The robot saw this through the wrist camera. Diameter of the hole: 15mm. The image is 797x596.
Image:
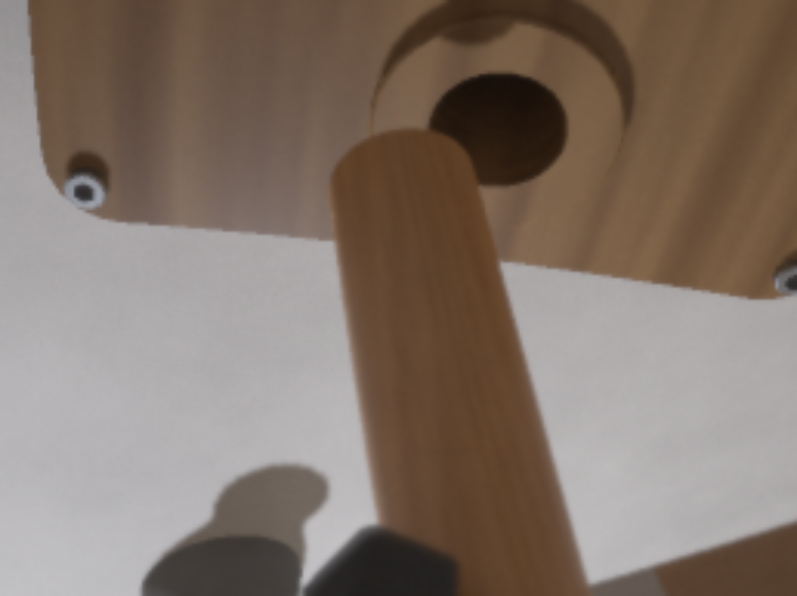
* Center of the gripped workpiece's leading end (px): (401, 185)
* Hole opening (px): (498, 131)
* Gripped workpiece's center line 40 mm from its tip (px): (481, 557)
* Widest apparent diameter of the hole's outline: 140 px
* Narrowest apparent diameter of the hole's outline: 114 px
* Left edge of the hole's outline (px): (427, 131)
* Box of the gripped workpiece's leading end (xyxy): [328, 128, 473, 236]
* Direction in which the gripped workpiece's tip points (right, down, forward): [-0.24, -0.86, 0.46]
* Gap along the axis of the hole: 11 mm
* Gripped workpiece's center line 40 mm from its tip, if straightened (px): (383, 536)
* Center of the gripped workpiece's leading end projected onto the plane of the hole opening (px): (406, 121)

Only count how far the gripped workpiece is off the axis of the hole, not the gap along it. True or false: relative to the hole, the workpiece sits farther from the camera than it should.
False

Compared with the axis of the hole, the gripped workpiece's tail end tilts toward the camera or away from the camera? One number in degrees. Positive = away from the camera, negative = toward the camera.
7

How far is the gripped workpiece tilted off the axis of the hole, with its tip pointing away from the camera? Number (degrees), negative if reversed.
-7
